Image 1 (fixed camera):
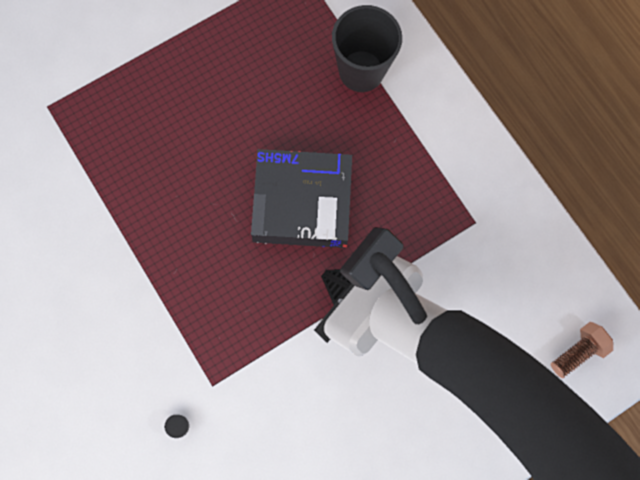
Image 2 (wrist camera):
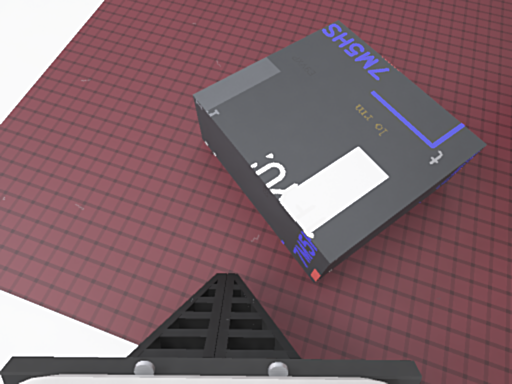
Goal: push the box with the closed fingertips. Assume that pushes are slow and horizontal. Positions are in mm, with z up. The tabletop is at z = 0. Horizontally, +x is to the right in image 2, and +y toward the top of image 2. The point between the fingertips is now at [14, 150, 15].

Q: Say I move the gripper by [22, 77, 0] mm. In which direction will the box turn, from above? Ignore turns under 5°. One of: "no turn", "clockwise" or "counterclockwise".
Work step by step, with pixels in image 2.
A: The push goes from [227, 284] to [277, 128].
In image 2, it goes mostly up.
The center of mass is at [327, 141].
The push's line passes left of the center of mass.
Pushing up, left of the center of mass, turns it clockwise.
Answer: clockwise
